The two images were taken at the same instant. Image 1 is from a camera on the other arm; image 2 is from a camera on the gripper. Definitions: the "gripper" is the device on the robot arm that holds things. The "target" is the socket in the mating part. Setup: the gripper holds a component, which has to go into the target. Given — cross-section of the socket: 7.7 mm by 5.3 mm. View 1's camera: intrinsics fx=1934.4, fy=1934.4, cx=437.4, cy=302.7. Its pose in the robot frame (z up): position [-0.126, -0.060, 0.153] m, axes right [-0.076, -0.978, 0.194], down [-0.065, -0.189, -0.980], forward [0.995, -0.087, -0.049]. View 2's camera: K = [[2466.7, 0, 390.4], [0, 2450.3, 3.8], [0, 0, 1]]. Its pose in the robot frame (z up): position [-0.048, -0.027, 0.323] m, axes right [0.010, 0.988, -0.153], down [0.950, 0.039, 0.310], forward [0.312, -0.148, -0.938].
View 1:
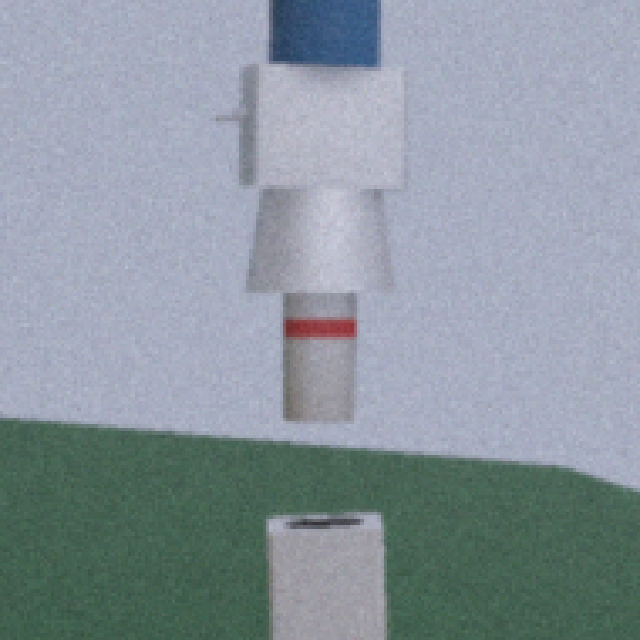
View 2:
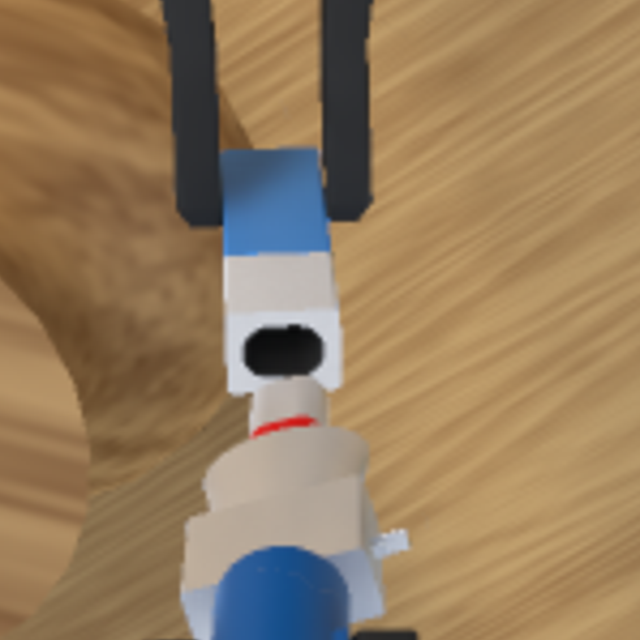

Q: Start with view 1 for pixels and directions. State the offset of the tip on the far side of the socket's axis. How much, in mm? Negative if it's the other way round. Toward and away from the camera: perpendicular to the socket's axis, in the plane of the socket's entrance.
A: -0.1
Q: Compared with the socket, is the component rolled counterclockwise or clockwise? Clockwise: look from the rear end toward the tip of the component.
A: Counterclockwise
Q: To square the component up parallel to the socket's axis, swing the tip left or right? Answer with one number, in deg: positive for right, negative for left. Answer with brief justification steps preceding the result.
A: Tip at (318, 419)
30 mm back along its center line: (323, 96)
If it were straight, that would be at (306, 96)
The difference has a component of 17.3 px right
At about 10.88 px/mm, that's 17.3 / 10.88 = 1.6 mm
Its rear end leans asin(1.6 / 30) = 3° that way, so its tip points left
So: 3
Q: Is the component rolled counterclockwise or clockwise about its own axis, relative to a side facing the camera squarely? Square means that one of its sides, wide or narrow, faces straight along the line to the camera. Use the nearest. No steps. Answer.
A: Counterclockwise
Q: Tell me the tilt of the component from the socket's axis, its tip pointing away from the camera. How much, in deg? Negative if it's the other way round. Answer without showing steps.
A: -1
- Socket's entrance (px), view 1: (324, 523)
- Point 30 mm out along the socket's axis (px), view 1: (312, 201)
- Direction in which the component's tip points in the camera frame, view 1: [-0.02, 1.00, 0.05]
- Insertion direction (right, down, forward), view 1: [0.03, 1.00, 0.07]
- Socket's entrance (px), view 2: (283, 351)
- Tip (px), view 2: (289, 399)
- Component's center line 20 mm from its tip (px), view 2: (285, 518)
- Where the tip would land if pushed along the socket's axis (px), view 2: (285, 351)
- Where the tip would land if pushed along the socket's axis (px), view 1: (322, 523)
